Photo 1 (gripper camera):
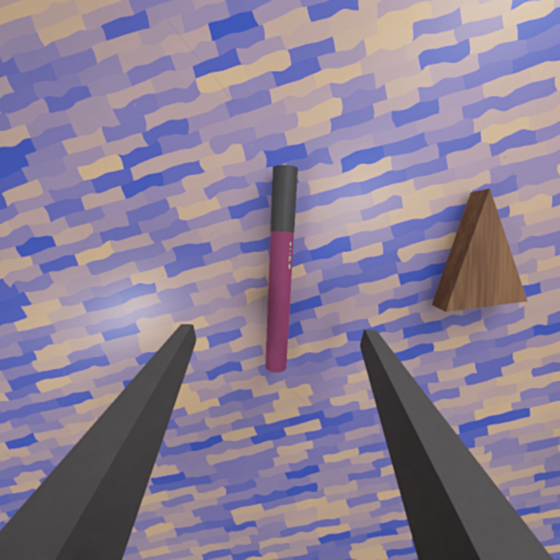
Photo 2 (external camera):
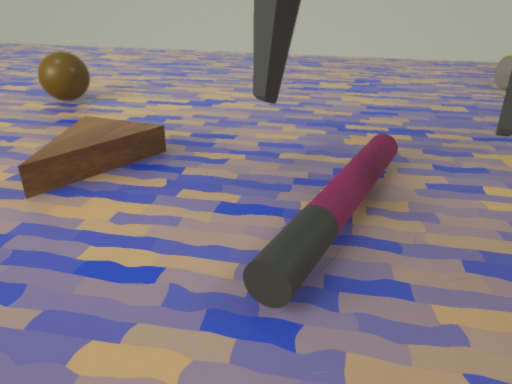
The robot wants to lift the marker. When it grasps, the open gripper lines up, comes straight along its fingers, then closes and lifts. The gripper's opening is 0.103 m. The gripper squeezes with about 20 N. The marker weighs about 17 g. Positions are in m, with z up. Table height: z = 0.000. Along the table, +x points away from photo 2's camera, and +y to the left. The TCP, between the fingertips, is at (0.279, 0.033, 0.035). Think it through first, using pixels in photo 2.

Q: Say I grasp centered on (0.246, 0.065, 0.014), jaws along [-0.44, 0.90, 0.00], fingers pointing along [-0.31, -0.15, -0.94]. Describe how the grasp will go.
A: Open fingertips: (184, 211) and (400, 166)
Their height above the table: 0.014 m
Way in: clear.
The fingers overlap it by 0.005 m from their tips.
They meet a corner or a slope.
That's too steep for friction to hold.
Answer: It slips out of the fingers as they lift.
